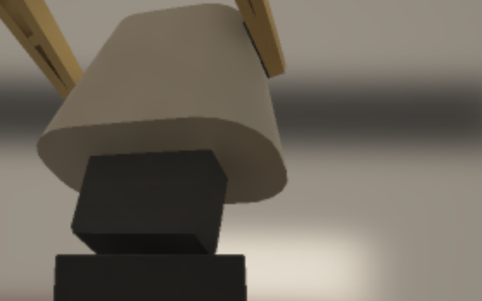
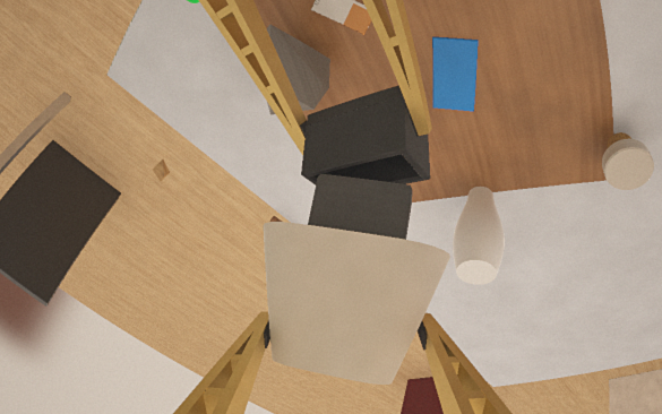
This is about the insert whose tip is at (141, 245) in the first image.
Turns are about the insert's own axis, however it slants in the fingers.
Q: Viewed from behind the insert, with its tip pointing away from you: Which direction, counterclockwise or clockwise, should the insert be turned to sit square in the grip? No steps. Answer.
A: clockwise

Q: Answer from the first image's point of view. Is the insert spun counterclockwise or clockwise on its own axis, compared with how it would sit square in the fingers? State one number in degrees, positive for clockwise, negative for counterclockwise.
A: 8.8

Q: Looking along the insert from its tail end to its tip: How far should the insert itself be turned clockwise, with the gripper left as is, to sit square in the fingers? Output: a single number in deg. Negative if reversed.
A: 8.8

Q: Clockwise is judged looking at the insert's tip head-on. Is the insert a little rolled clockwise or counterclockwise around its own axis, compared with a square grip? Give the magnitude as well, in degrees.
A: 8.8 degrees clockwise
